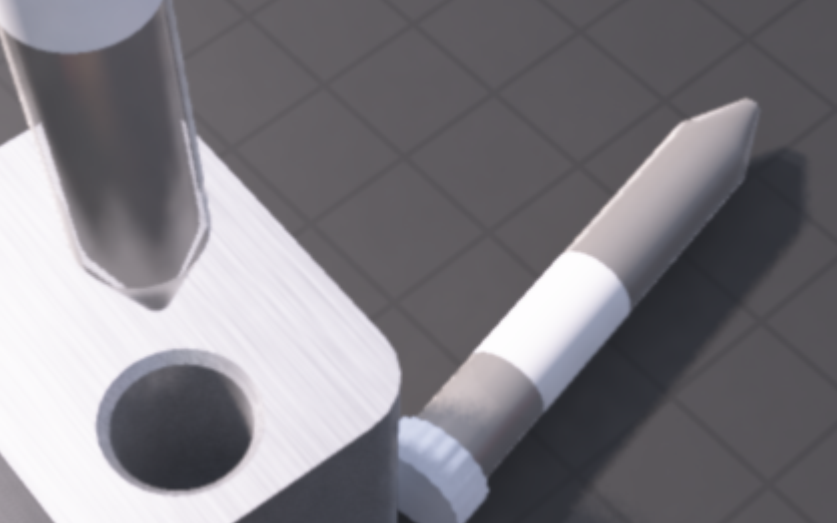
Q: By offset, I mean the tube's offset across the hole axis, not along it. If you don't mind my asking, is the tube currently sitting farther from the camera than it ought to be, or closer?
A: farther
